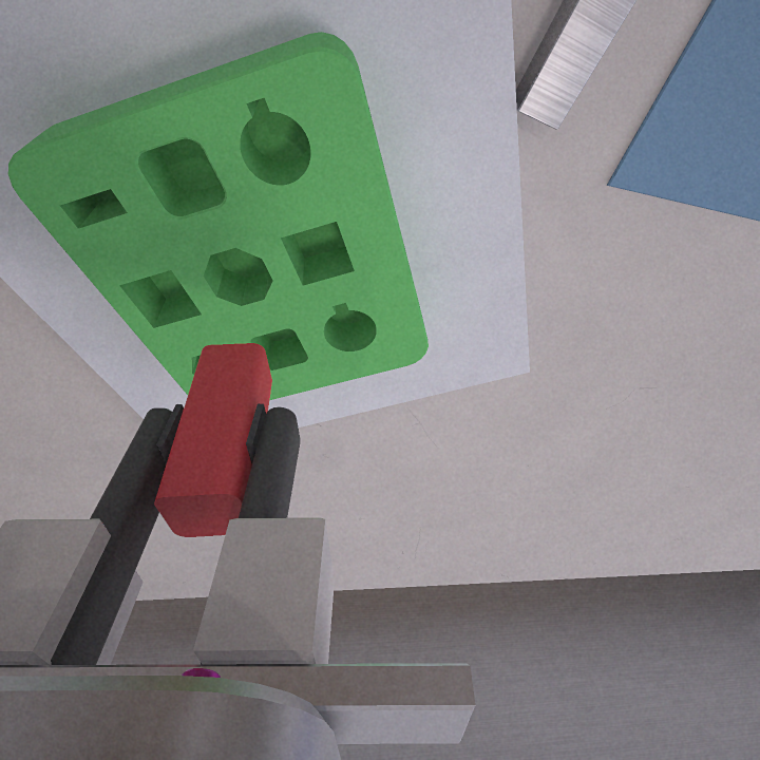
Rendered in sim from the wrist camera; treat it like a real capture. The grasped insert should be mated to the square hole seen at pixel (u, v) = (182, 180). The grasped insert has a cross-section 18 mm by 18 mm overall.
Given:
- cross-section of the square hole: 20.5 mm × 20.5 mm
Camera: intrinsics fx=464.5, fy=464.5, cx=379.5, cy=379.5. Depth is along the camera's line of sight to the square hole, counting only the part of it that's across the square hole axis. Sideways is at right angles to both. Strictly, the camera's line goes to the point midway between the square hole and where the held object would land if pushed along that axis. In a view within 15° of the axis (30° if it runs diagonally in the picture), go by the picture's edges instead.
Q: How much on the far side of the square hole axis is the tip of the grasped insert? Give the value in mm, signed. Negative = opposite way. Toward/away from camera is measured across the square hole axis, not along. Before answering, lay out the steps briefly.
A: Tip at (238, 367), square hole at (182, 180)
Gap along the axis ≈ 44.3 mm
Pushed straight in, it lands at (254, 283)
Its miss has a component of 68.1 px away from the camera
Scale that way ≈ 2.62 px/mm
Offset = 68.1 / 2.62 = 26.0 mm
Answer: +26.0

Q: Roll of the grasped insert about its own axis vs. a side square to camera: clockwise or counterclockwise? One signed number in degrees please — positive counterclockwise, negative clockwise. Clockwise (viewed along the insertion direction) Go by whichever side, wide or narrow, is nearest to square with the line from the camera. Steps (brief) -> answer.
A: Across its tip, its midline runs from (207, 368) to (268, 365)
Square to the camera, that would run from (206, 360) to (268, 373)
So it's rolled about 21° counterclockwise
Answer: +21

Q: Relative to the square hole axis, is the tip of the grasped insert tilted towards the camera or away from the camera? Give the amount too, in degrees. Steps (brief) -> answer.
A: Tip at (238, 367)
30 mm back along its center line: (220, 449)
If it were straight, that would be at (222, 449)
The difference has a component of 0.6 px away from the camera
At about 2.48 px/mm, that's 0.6 / 2.48 = 0.2 mm
Its rear end leans asin(0.2 / 30) = 0° that way
Answer: 0 degrees

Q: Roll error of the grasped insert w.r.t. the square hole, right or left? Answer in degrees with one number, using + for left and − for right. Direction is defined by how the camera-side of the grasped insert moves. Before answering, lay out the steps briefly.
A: Across its tip, its midline runs from (207, 368) to (268, 365)
Matched to the square hole, that would run from (210, 374) to (266, 360)
So it's rolled about 15° right
Answer: -15
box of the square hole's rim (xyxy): [130, 135, 229, 220]
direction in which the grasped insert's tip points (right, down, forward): [-0.06, -0.71, 0.70]
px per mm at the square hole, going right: 3.7
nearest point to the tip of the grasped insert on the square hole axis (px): (141, 255)
